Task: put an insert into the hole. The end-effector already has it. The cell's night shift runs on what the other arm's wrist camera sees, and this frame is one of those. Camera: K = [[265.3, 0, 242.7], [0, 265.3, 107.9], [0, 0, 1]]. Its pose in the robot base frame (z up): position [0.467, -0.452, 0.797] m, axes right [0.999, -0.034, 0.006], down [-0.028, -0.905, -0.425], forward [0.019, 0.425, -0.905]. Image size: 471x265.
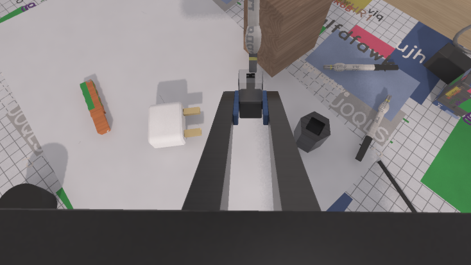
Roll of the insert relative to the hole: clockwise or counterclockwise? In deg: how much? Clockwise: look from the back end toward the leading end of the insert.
Hard to tell from this view: probably between 38° clockwise and 17° counterclockwise. I'd look again from closer, or from another side.
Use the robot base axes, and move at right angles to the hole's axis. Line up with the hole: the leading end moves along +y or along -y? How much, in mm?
1.8 mm -y
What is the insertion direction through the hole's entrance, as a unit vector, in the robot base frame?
[0.01, -0.41, -0.91]
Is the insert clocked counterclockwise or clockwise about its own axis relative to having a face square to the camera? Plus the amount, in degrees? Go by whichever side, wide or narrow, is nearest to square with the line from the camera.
Hard to tell from this view: probably between 37° clockwise and 19° counterclockwise. I'd look again from closer, or from another side.
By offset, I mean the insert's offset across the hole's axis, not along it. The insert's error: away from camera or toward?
Away from the camera.
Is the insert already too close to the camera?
No
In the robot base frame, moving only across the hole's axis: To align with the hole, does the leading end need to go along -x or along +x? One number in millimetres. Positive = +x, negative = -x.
-1.3
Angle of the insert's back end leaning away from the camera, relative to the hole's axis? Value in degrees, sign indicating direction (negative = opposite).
2
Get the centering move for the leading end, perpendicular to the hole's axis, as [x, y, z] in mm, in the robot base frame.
[-1.3, -1.8, 0.8]
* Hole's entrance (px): [250, 75]
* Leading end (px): [253, 70]
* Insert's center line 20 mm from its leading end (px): [253, 31]
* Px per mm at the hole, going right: 2.0
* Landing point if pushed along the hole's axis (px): [253, 73]
